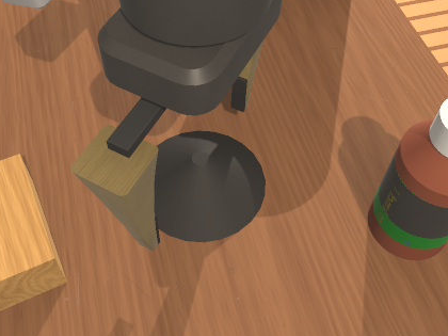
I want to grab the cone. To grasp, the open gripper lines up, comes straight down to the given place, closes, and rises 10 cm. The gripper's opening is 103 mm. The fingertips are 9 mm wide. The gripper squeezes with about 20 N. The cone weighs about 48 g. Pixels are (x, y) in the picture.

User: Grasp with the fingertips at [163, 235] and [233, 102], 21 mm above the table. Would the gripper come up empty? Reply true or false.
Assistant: true
